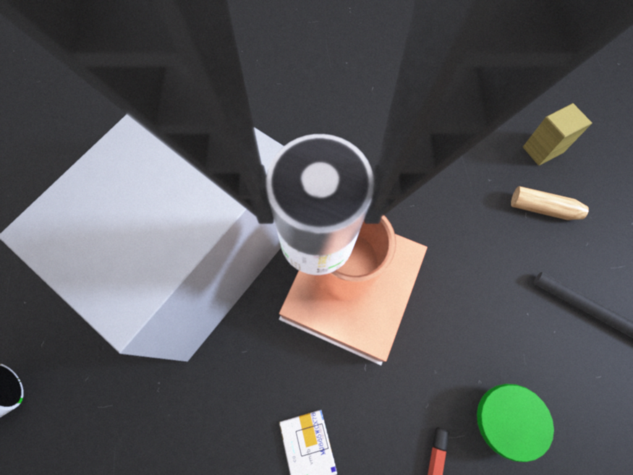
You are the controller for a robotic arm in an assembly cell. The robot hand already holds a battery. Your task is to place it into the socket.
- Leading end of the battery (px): x=316, y=239
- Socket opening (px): x=354, y=240
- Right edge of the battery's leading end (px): x=352, y=245
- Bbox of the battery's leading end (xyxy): [280, 205, 353, 275]
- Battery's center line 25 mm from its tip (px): x=318, y=220
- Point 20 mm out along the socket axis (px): x=358, y=226
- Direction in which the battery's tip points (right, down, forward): [-0.01, 0.30, 0.95]
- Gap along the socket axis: 14.3 mm
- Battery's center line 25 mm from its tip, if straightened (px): x=317, y=219
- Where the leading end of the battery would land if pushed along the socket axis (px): x=316, y=248

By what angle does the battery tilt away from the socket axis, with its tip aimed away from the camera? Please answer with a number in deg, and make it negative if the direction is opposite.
1

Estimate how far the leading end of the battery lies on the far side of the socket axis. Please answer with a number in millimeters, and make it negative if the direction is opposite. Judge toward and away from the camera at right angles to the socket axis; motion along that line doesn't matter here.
-7.5

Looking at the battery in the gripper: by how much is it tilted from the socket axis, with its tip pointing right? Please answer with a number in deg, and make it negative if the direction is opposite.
-1
